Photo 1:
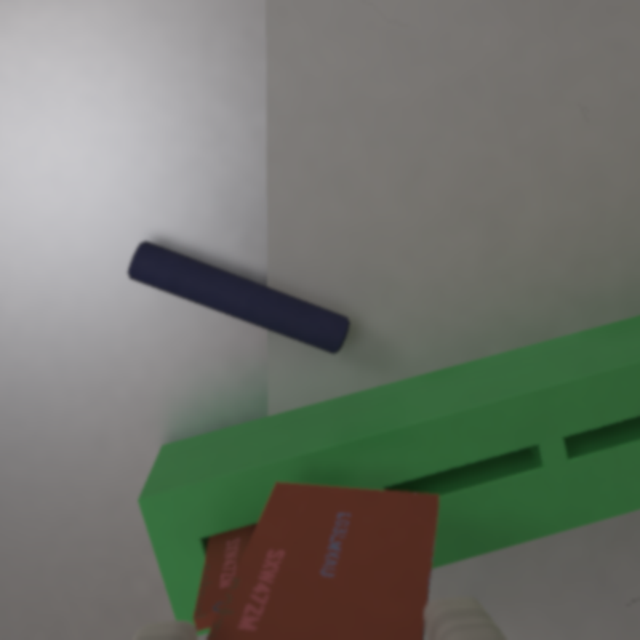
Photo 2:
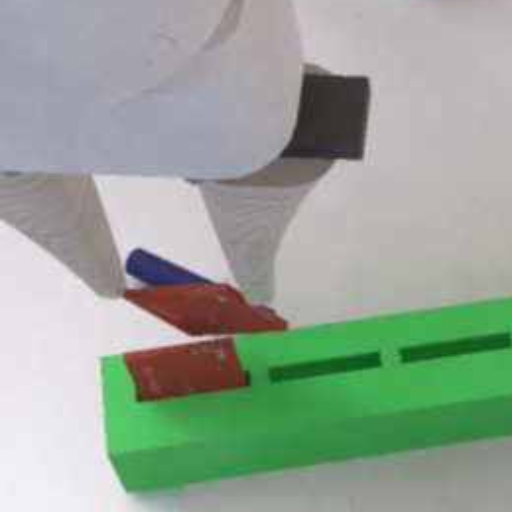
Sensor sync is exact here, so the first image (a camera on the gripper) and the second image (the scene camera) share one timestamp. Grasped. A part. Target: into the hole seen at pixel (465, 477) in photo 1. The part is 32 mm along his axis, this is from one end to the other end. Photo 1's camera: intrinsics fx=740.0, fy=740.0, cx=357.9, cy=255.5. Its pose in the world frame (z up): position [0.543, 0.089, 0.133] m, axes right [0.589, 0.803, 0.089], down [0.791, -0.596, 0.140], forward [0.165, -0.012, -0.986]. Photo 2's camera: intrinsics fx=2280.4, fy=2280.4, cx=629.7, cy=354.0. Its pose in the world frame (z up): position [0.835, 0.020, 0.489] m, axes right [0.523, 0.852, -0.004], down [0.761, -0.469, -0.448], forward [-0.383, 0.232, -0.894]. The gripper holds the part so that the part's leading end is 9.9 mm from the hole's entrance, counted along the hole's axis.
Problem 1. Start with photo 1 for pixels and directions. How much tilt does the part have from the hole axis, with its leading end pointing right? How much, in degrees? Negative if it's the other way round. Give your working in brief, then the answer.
Leading end at [356, 493]
20 mm back along its center line: [326, 599]
If it were straight, that would be at [371, 570]
The difference has a component of 53.3 px left
At about 8.4 px/mm, that's 53.3 / 8.4 = 6.3 mm
Its tail end leans asin(6.3 / 20) = 18° that way, so its leading end points right
So: 18

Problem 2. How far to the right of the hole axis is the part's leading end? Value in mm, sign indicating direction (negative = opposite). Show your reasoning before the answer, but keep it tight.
Leading end at [356, 493], hole at [465, 477]
Gap along the axis ≈ 9.9 mm
Pushed straight in, it lands at [351, 464]
Its miss has a component of 102.7 px left
Scale that way ≈ 6.25 px/mm
Offset = 102.7 / 6.25 = 16.4 mm
So: -16.4

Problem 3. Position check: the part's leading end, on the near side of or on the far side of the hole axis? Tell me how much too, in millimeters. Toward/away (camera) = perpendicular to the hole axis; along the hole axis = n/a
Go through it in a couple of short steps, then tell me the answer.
Photo 1: leading end at [356, 493], hole at [465, 477]
Photo 2: leading end at [240, 329], hole at [324, 366]
Let g be the gap along the axis, d the offset away from photo 1's camera, and s the offset to the right in photo 1
s ≈ -16.4 mm
In photo 1 it looks -5.2 mm out along the axis: 0.47 g + 0.88 d + 0.12 s = -5.2
In photo 2 it looks 13.1 mm out along the axis: 0.46 g - 0.89 d - 0.04 s = 13.1
Solving: g = 9.8 mm, d = -8.9 mm
So: near side, 8.9 mm

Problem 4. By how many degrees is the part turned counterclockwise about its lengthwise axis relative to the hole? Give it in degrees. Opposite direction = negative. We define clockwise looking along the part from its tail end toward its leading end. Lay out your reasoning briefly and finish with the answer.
Across its leading end, its midline runs from [276, 486] to [439, 500]
Matched to the hole, that would run from [280, 501] to [437, 485]
So it's rolled about 12° clockwise
So: -12

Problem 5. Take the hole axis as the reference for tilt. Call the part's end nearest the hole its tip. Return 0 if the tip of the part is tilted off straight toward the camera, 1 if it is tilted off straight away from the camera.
0

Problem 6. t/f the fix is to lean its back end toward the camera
true

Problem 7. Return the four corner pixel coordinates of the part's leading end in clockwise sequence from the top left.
[276, 480], [439, 493], [439, 506], [277, 492]

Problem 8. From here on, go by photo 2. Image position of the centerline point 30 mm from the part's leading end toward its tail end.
[178, 292]

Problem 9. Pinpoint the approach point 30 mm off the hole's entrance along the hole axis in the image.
[307, 305]

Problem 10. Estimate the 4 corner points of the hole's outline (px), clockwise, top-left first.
[267, 367], [380, 350], [382, 366], [269, 382]

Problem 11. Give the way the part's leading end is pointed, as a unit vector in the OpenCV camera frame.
[0.28, 0.25, 0.93]

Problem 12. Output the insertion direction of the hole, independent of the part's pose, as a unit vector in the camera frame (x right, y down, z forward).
[0.00, 0.45, 0.89]

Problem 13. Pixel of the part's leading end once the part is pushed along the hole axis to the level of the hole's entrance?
[246, 349]
